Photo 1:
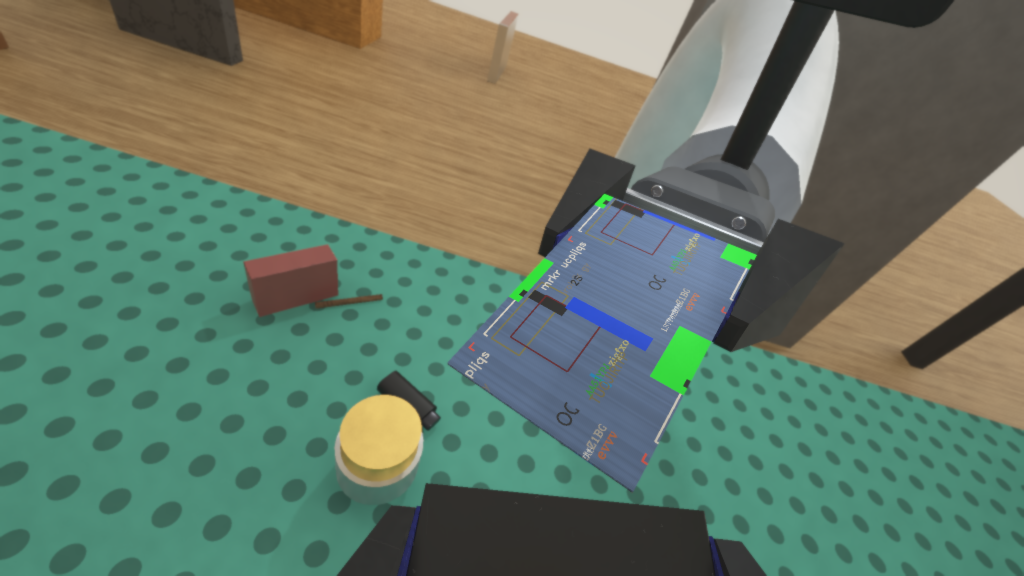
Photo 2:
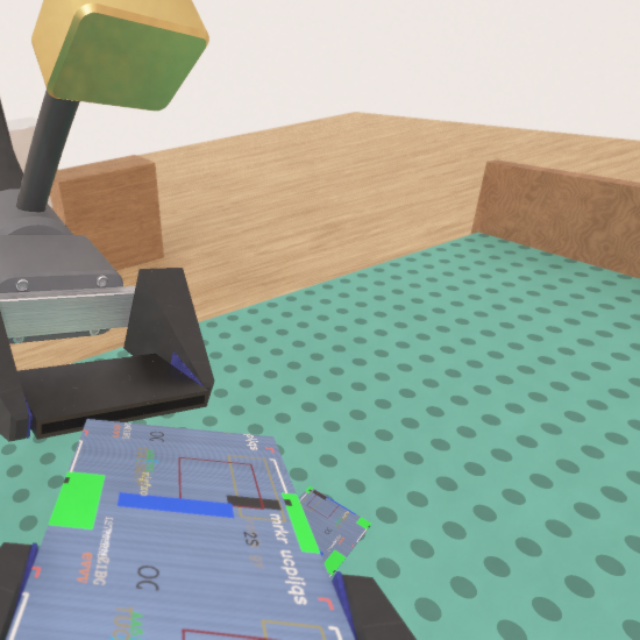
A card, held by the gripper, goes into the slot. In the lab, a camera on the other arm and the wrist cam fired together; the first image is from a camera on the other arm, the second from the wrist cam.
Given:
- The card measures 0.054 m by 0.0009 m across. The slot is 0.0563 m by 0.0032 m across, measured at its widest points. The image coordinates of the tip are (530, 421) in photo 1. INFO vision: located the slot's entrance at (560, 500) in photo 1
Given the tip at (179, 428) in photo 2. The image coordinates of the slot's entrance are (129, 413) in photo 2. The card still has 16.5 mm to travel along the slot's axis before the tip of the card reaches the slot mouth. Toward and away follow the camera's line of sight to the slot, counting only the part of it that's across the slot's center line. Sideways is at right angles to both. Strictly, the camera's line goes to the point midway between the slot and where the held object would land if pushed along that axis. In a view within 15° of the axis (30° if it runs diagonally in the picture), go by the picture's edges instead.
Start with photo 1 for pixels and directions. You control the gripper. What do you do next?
Swing the card's tail end 31 deg left, pivoting on its tip. Move the card 7.8 mm right and 1.8 mm away from the camera. Then push it straight in.
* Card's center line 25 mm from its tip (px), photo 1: (583, 348)
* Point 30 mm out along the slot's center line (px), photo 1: (563, 376)
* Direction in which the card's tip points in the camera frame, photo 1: [-0.60, 0.63, -0.49]
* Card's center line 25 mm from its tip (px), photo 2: (180, 478)
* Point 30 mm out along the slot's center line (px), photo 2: (180, 464)
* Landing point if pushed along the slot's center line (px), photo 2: (152, 404)
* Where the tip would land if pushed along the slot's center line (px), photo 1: (524, 494)
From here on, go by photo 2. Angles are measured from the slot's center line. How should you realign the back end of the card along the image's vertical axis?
Tilt it up
